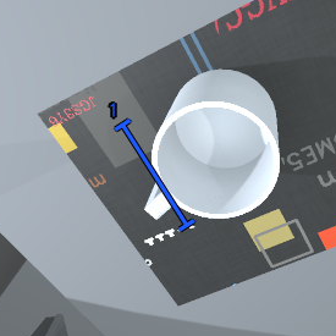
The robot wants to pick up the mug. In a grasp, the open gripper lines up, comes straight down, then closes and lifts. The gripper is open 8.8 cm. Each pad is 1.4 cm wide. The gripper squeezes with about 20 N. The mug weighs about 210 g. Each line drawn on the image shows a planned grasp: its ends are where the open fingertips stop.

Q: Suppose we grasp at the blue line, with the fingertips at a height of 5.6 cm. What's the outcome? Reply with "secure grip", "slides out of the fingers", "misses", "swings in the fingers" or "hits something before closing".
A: secure grip
